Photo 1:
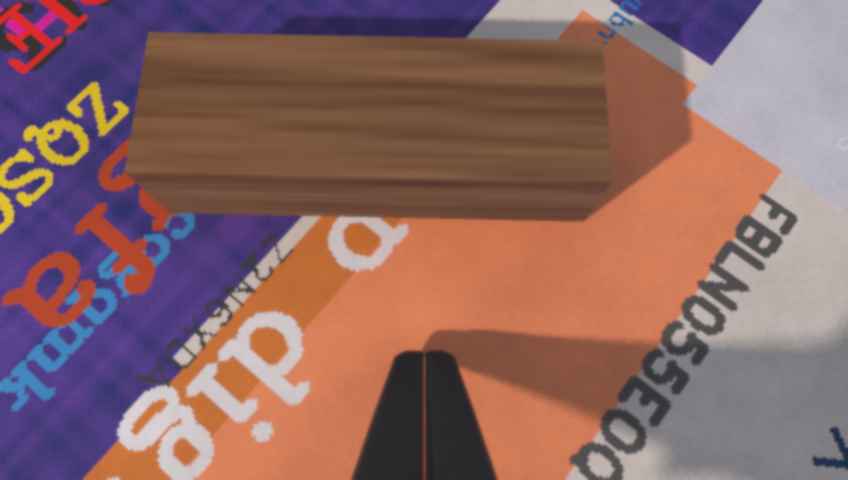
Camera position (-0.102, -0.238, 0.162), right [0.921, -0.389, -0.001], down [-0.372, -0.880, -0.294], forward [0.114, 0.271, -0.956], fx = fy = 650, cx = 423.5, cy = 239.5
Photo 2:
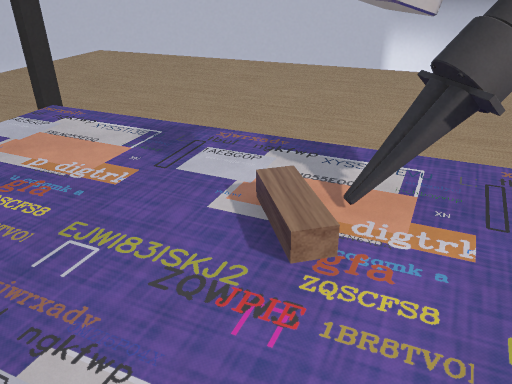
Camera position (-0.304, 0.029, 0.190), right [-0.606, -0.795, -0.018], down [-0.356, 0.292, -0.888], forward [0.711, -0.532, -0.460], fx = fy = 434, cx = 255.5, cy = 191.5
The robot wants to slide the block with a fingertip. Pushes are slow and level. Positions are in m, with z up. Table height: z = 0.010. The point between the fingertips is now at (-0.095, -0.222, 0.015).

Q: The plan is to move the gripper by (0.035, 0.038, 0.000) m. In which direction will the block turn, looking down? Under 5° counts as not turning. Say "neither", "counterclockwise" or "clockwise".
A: counterclockwise
